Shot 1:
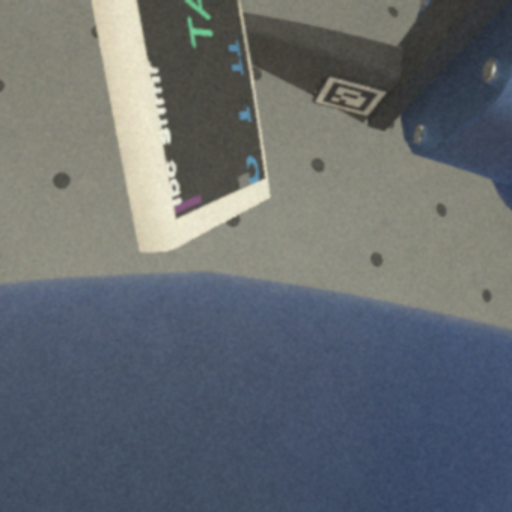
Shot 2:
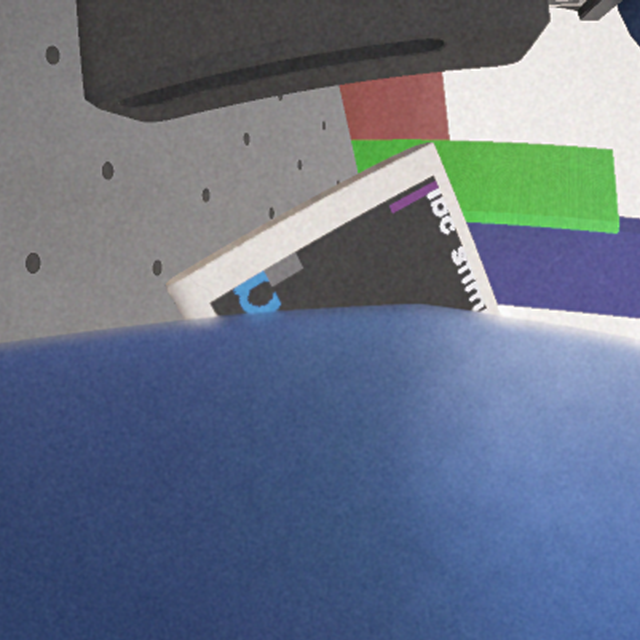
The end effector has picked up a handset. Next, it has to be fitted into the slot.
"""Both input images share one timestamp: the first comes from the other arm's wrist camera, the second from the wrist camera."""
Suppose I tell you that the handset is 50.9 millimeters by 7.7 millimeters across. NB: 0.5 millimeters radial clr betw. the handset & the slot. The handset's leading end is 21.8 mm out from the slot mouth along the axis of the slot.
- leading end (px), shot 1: (214, 219)
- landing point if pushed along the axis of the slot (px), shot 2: (287, 73)
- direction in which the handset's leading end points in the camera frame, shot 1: [0.17, 0.89, 0.43]
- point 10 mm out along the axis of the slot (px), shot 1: (226, 275)
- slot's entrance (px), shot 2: (274, 70)
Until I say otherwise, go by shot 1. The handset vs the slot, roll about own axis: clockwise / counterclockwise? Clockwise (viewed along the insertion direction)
clockwise
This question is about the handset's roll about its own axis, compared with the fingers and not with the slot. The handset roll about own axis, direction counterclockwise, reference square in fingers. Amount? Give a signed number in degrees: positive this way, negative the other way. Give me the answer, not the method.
-36
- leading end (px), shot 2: (306, 204)
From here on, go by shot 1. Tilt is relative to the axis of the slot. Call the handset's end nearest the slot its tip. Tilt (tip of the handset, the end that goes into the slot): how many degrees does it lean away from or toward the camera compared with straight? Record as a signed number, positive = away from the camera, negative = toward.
17°
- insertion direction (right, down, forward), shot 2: [-0.13, -0.95, -0.28]
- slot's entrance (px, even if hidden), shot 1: (224, 322)
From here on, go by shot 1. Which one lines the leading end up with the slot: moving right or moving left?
right
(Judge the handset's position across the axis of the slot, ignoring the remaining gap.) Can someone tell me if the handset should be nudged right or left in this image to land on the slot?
It should be nudged right.
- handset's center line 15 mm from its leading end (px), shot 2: (345, 285)
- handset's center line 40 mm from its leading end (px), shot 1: (183, 33)
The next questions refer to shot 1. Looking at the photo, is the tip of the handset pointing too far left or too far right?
It's pointing too far right.
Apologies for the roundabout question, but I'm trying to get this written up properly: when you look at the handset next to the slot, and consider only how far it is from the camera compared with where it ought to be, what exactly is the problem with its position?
It's too close to the camera
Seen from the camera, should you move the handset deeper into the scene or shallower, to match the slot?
Deeper
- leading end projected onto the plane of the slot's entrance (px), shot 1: (209, 321)
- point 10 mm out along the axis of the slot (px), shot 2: (283, 130)
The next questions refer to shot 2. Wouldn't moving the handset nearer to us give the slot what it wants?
Yes
